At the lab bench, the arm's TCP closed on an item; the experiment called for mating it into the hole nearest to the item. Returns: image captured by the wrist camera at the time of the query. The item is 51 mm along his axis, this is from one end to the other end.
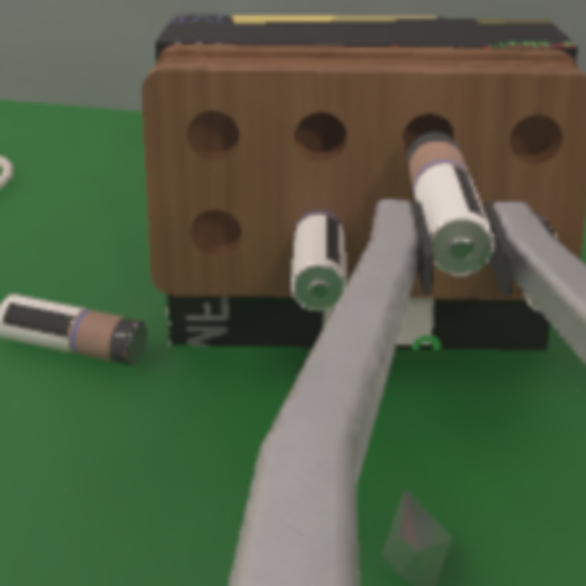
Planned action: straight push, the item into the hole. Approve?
Yes. It's lined up and straight, so guide it straight in.
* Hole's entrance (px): x=428, y=138
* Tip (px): x=433, y=157
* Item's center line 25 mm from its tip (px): x=446, y=196
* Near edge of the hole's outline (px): x=421, y=114
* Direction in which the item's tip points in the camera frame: [0.00, -0.30, 0.95]
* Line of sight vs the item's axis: 24°
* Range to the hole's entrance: 25.5 cm
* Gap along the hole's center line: 13.9 mm
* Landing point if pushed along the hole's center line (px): x=428, y=138
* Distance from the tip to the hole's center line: 0.1 mm
